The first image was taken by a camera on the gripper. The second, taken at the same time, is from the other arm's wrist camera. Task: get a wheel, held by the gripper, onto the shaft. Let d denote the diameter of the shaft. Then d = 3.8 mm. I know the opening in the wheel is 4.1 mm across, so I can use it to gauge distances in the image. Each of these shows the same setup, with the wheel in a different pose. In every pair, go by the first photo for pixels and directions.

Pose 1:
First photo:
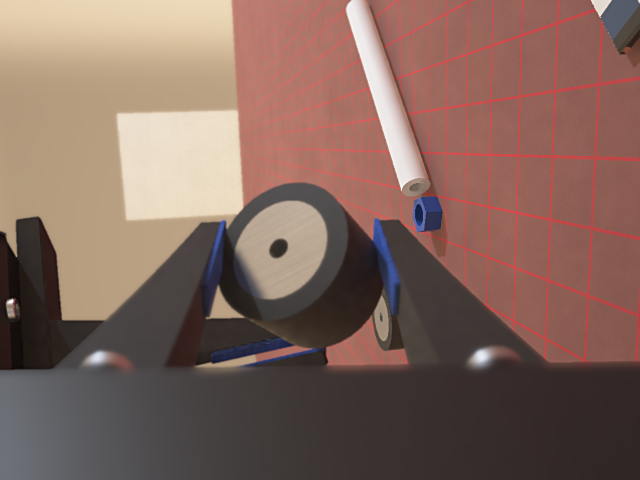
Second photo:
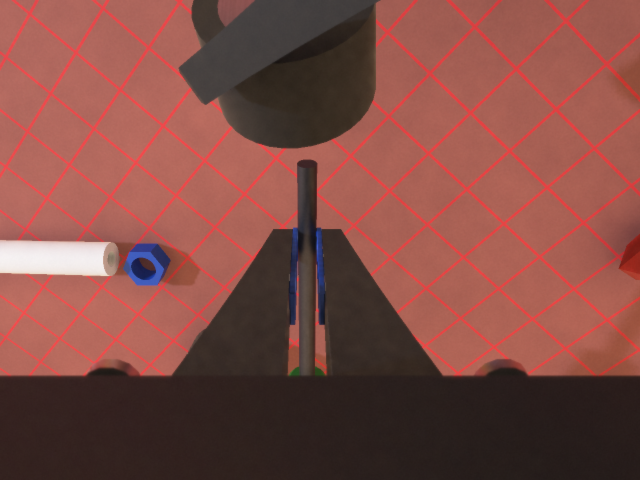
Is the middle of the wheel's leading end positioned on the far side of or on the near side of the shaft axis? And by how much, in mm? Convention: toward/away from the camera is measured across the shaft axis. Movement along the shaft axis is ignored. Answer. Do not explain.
far side, 2 mm
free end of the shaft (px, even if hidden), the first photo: (319, 318)
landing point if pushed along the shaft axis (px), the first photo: (322, 309)
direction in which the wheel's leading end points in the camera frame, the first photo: [0.46, 0.41, 0.79]

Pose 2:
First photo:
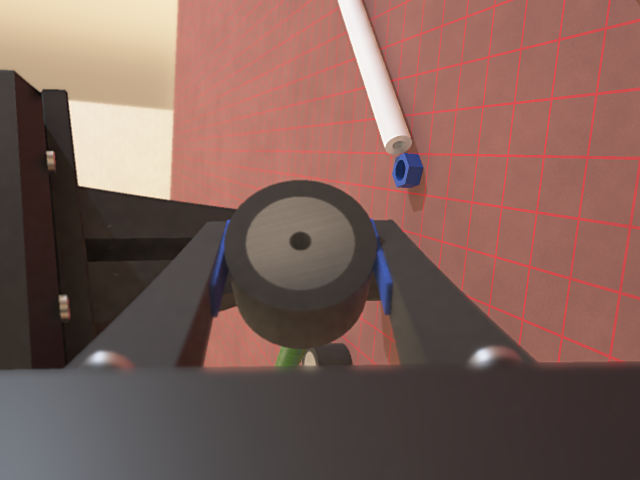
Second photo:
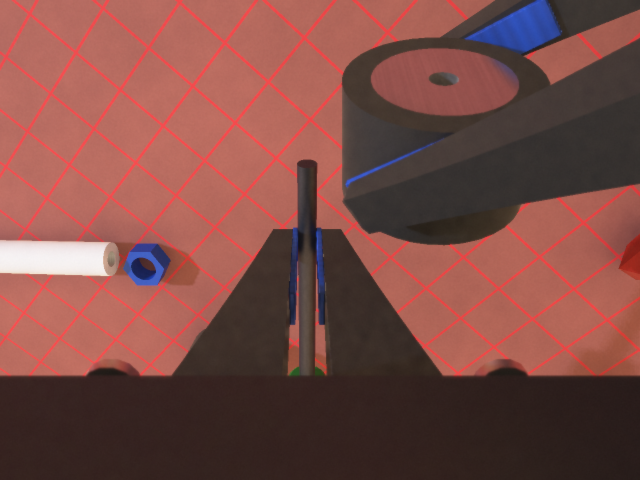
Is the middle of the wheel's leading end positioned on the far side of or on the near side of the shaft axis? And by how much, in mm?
near side, 26 mm
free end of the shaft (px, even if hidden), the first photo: (347, 210)
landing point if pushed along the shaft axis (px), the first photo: (298, 296)
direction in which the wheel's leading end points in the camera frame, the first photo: [0.00, 0.51, 0.86]

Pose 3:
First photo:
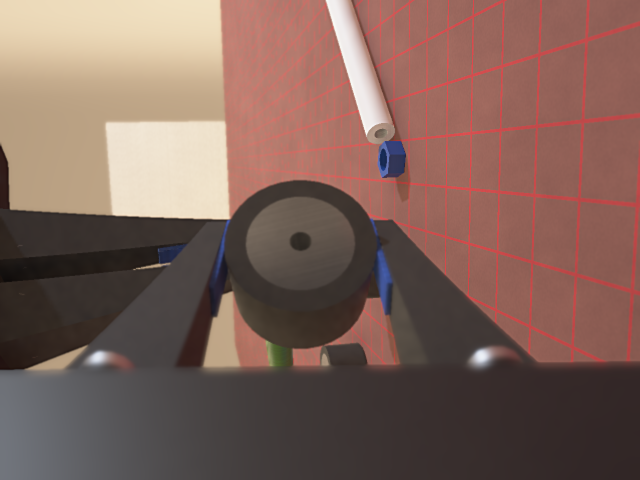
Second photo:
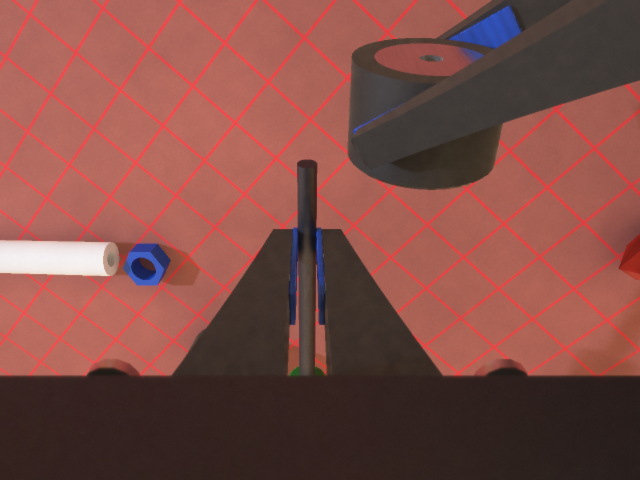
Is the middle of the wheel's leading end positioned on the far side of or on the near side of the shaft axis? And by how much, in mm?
near side, 21 mm
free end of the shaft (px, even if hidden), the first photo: (265, 208)
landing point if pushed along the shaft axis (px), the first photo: (300, 287)
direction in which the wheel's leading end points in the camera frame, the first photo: [-0.01, 0.51, 0.86]

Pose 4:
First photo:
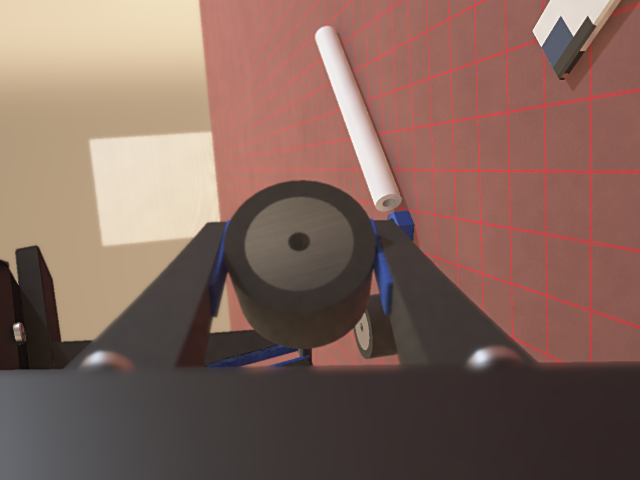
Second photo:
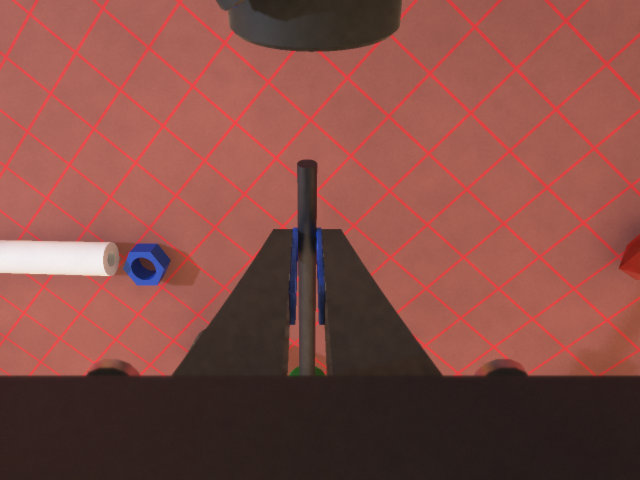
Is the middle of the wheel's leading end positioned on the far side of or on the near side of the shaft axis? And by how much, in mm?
near side, 1 mm
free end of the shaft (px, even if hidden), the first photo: (304, 327)
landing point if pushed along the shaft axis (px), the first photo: (305, 332)
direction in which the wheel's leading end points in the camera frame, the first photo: [0.04, 0.51, 0.86]

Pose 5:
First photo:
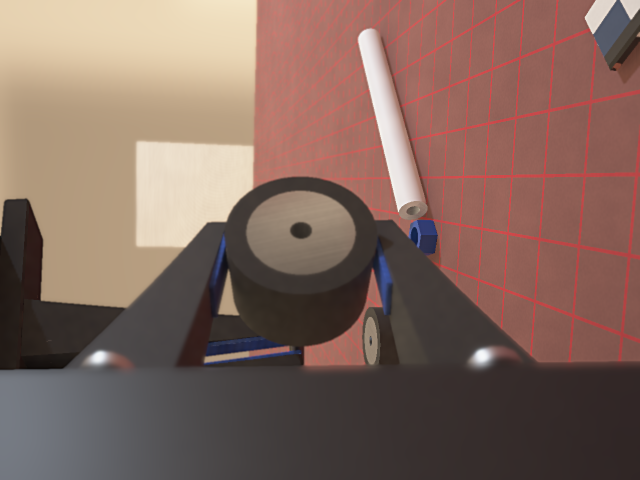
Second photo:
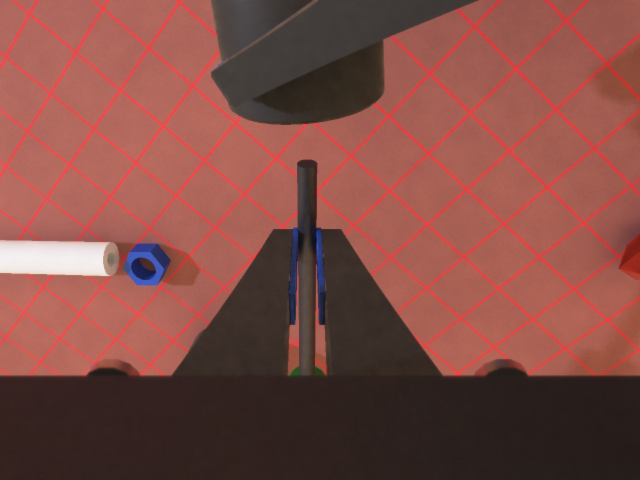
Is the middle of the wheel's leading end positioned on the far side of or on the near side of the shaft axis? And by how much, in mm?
0 mm
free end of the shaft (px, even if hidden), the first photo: (296, 316)
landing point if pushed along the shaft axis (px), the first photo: (300, 315)
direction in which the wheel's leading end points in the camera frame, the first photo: [-0.02, 0.63, 0.78]
